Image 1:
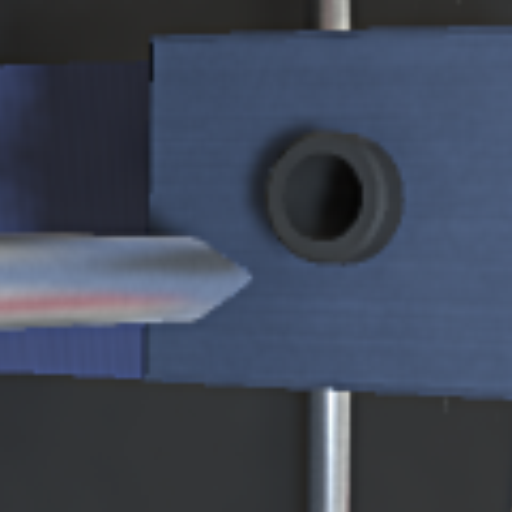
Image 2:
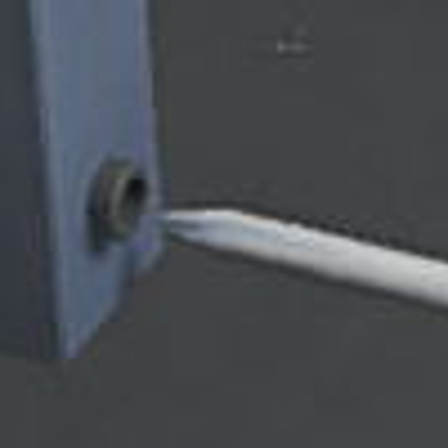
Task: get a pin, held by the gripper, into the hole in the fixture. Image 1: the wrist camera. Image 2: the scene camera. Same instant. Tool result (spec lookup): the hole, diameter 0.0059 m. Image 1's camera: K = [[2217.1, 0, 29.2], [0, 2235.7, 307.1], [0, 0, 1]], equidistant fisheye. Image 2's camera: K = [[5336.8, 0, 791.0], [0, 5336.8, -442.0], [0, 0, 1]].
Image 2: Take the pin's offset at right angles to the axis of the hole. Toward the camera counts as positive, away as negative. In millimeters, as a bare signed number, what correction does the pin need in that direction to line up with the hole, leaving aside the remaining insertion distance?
7.7
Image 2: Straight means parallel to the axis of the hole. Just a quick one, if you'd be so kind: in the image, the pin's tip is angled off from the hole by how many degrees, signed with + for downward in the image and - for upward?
-1.5°
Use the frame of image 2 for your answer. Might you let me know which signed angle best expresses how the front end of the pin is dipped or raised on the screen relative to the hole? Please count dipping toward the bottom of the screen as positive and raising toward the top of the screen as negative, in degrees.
-1.5°
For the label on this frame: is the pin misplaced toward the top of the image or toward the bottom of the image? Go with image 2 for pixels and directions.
Bottom
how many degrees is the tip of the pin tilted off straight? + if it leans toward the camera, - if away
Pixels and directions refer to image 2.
+2.2°
